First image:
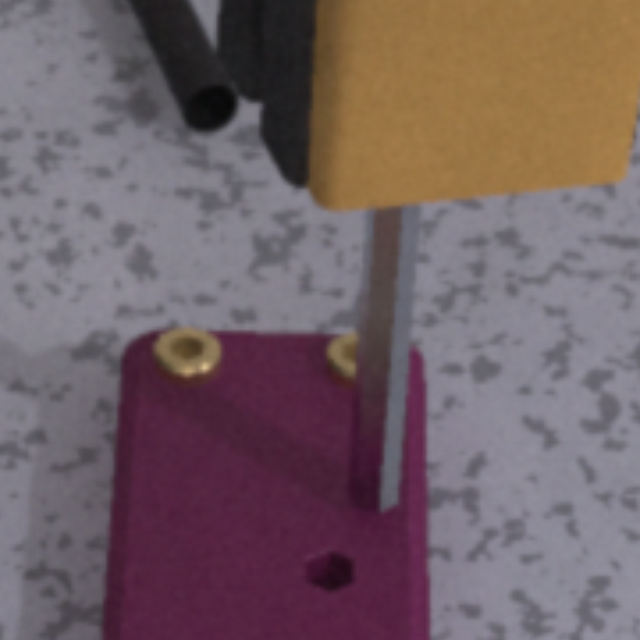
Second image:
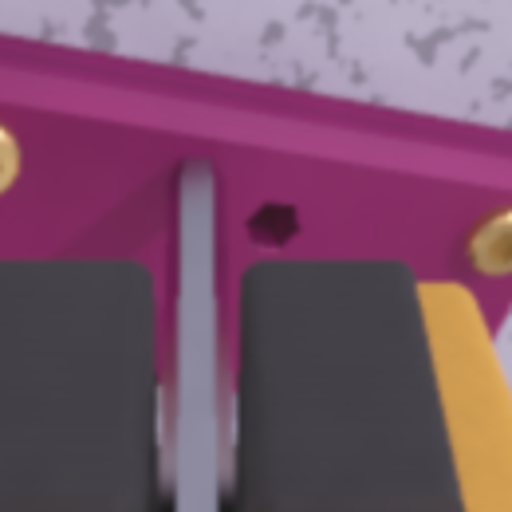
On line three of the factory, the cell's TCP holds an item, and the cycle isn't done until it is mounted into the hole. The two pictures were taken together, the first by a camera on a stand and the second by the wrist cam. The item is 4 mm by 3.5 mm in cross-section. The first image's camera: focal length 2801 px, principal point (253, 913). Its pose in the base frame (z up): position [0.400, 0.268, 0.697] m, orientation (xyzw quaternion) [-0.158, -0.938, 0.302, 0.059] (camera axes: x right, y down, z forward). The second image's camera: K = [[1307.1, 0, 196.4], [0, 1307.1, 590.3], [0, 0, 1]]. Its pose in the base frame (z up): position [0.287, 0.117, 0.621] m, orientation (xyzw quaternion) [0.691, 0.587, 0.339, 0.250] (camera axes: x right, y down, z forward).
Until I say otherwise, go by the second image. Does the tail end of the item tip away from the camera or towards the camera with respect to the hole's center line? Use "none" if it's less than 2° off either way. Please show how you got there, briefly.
Tip at (196, 178)
30 mm back along its center line: (196, 447)
If it were straight, that would be at (290, 467)
The difference has a component of 44.4 px towards the camera
At about 12.9 px/mm, that's 44.4 / 12.9 = 3.4 mm
Its tail end leans asin(3.4 / 30) = 7° that way, so its tip points away from the camera
Answer: Towards

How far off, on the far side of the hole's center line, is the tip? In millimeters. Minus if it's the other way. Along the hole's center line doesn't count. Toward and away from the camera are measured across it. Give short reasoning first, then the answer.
The second image: tip at (196, 178), hole at (273, 227)
The first image: tip at (371, 500), hole at (330, 570)
Let g be the gap along the axis, d the offset away from the second image's camera, and s the offset to the right in the second image
s ≈ -4.0 mm
In the second image it looks -5.1 mm out along the axis: 0.59 g + 0.81 d + 0.03 s = -5.1
In the first image it looks 5.5 mm out along the axis: 0.68 g - 0.43 d - 0.59 s = 5.5
Solving: g = 0.5 mm, d = -6.5 mm
Answer: -6.5

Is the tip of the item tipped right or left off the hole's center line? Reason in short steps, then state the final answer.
Tip at (196, 178)
30 mm back along its center line: (196, 447)
If it were straight, that would be at (290, 467)
The difference has a component of 79.2 px left
At about 18.06 px/mm, that's 79.2 / 18.06 = 4.4 mm
Its tail end leans asin(4.4 / 30) = 8° that way, so its tip points right
Answer: Right

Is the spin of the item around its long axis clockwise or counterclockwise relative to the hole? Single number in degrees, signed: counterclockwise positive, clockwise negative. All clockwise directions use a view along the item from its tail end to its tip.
16
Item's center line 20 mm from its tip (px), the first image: (388, 273)
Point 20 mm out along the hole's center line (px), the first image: (340, 376)
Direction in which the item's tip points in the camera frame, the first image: [-0.03, 0.72, 0.69]
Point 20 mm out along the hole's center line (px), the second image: (338, 401)
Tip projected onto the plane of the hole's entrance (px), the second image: (195, 174)
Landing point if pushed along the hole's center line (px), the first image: (371, 504)
